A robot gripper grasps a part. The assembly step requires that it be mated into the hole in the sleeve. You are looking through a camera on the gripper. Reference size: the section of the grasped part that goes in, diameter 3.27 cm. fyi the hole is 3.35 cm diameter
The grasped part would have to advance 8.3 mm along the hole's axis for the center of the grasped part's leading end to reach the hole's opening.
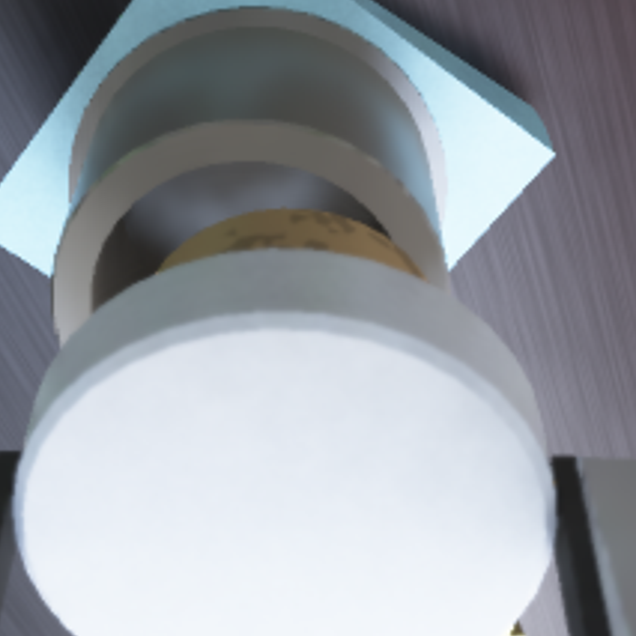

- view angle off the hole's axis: 29°
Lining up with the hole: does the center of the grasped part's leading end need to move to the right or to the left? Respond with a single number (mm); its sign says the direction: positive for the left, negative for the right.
4.2
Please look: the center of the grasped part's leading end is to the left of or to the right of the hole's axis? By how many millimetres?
right, 4.2 mm
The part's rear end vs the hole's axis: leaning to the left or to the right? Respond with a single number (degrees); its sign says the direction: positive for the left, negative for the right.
0
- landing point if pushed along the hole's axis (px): (290, 298)
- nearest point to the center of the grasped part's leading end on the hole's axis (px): (247, 348)
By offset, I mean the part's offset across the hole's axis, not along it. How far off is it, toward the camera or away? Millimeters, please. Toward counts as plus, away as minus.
+1.4 mm
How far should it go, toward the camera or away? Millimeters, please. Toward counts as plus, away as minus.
-1.4 mm
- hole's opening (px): (249, 309)
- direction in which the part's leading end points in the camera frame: [0.03, -0.60, 0.80]
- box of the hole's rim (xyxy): [91, 161, 409, 441]
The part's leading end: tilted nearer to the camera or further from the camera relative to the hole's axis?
nearer
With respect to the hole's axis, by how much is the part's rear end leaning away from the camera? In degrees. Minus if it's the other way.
6
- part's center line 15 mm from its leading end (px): (286, 434)
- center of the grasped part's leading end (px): (289, 338)
